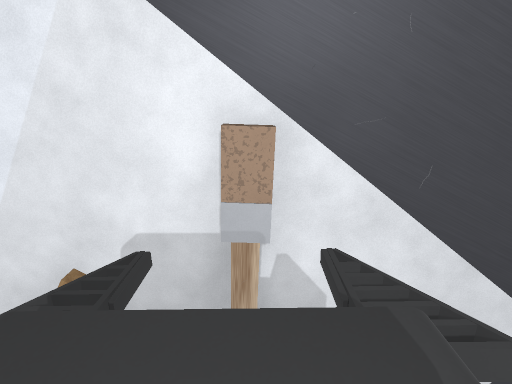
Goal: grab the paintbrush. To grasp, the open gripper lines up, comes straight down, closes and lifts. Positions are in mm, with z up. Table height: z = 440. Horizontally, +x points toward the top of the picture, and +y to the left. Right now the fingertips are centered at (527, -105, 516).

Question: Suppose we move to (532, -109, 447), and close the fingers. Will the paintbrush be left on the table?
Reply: No

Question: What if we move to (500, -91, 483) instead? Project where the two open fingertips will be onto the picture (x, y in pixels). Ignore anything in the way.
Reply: (153, 270) and (276, 268)

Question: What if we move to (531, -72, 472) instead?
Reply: (118, 208) and (241, 206)

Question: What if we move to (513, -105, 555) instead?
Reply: (107, 377) and (346, 375)

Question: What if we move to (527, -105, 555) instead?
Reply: (98, 337) and (351, 334)

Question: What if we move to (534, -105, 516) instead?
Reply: (149, 241) and (321, 238)

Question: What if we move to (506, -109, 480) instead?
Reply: (187, 256) and (310, 254)

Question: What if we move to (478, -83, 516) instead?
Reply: (115, 356) and (263, 354)
